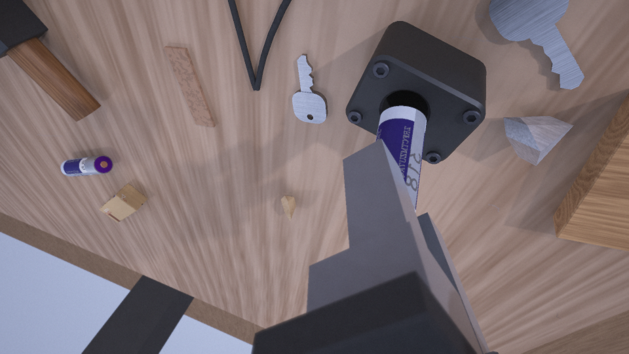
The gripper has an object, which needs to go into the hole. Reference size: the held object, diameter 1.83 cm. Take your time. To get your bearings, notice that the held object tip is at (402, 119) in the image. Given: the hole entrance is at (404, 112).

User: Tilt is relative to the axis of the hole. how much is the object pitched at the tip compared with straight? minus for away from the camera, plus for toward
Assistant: +17°
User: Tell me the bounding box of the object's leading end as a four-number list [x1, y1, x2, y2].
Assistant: [380, 105, 426, 133]
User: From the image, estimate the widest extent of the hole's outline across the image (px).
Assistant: 47 px
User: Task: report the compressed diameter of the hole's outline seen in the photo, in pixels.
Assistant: 39 px
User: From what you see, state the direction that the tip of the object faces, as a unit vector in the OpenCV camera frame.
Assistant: [0.24, -0.87, 0.43]
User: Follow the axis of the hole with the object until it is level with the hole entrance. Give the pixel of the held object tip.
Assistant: (404, 114)
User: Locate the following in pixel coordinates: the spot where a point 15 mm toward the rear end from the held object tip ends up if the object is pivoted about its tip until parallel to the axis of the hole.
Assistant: (396, 142)
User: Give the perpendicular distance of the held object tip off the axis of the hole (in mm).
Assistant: 1.1 mm
